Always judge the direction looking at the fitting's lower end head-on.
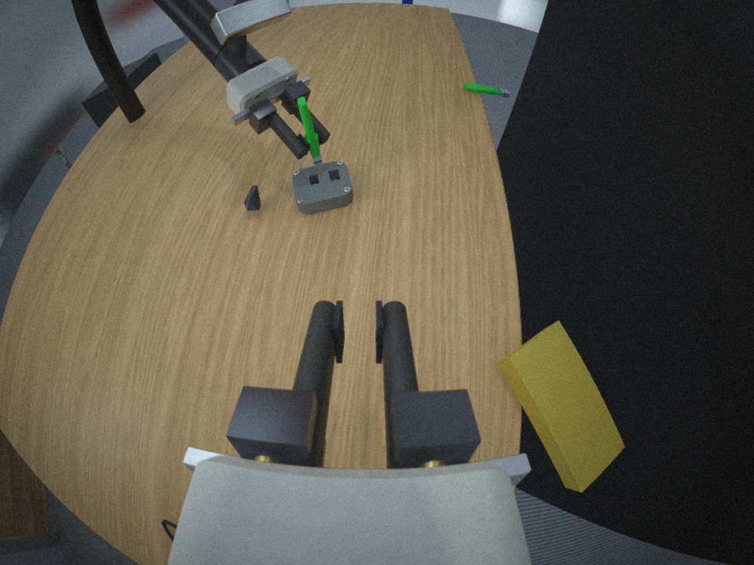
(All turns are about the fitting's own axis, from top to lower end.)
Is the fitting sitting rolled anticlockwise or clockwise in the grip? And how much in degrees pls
Anticlockwise, 29°
